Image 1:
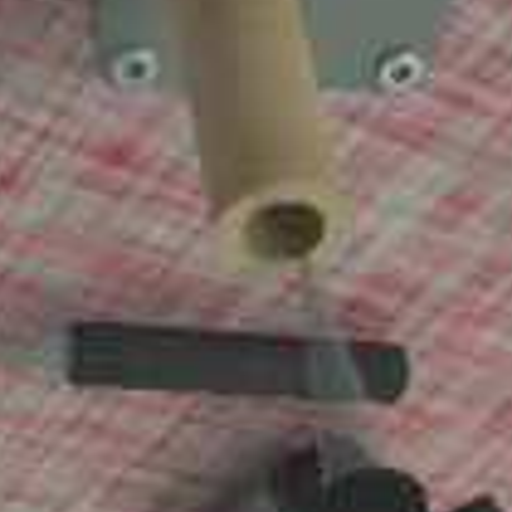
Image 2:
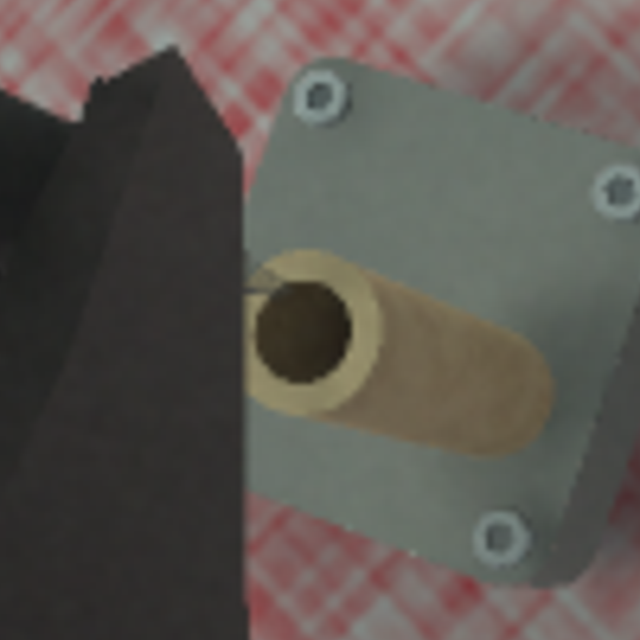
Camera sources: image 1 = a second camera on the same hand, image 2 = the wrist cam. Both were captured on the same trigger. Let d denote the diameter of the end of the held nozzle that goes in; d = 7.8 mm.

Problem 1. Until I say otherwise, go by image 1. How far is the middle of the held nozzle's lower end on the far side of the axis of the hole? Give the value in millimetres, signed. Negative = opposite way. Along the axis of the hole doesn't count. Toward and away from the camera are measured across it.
3.8
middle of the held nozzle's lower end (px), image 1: (304, 259)
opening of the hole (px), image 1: (283, 232)
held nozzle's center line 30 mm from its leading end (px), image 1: (360, 484)
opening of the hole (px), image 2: (302, 332)
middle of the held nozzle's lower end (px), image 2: (282, 288)
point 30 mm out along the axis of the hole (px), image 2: (160, 284)
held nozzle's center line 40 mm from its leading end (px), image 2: (78, 211)
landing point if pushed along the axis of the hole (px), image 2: (287, 290)
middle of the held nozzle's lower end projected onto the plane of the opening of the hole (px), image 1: (302, 251)
